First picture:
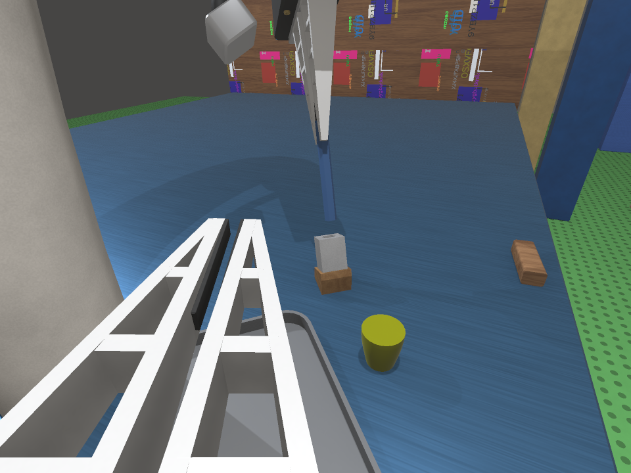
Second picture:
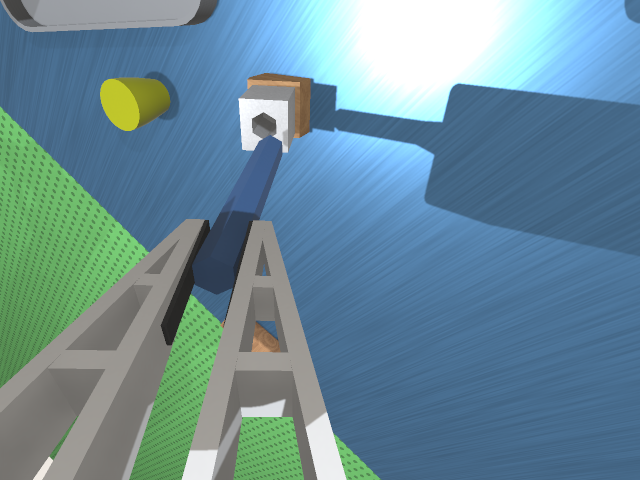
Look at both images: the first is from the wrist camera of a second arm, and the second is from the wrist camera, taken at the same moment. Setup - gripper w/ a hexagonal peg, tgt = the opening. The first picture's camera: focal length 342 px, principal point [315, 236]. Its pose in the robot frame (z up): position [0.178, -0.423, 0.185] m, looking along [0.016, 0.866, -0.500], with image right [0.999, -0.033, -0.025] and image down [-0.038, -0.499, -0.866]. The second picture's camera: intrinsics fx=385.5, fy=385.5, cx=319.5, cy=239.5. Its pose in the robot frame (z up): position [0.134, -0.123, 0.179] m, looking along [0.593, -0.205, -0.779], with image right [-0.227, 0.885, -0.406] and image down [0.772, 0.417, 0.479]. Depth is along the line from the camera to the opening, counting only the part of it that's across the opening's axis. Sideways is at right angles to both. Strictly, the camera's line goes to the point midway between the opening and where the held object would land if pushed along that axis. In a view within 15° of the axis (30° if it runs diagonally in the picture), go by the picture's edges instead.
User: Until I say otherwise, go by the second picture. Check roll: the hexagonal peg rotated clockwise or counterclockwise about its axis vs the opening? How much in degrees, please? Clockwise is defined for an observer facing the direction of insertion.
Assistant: Counterclockwise, 1 deg

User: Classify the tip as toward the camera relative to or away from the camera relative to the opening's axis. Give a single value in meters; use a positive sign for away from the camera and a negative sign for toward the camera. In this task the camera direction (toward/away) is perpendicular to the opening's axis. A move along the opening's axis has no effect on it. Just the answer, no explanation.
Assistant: 0.0015

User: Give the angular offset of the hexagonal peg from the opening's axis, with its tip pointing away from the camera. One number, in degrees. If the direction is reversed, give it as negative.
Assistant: 0

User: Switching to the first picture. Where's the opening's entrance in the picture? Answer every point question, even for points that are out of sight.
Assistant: [328, 236]

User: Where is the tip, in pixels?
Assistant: [330, 220]

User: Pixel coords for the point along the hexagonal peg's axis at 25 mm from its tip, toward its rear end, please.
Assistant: [327, 188]

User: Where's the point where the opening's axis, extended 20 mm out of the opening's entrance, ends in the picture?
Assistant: [326, 211]

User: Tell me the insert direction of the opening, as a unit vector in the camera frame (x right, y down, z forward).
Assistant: [0.11, 0.98, 0.17]

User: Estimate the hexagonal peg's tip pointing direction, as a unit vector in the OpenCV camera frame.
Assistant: [0.11, 0.98, 0.16]

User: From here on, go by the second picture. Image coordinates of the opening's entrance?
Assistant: [264, 126]

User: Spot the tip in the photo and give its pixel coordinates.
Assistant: [270, 147]

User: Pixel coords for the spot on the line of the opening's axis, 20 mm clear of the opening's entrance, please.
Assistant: [253, 143]

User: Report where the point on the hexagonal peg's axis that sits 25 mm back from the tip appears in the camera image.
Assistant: [258, 175]

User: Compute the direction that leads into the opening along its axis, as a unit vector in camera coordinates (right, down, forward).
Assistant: [0.05, -0.54, 0.84]

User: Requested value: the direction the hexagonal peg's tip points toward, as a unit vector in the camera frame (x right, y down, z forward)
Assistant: [0.04, -0.54, 0.84]

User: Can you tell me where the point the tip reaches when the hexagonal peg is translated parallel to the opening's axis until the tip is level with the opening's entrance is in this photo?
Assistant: [275, 137]

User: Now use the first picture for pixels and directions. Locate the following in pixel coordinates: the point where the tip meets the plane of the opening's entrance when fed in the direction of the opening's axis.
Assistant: [332, 235]

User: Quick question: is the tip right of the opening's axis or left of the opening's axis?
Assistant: Right

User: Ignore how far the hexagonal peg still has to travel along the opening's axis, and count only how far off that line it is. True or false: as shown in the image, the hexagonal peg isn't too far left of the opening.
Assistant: True
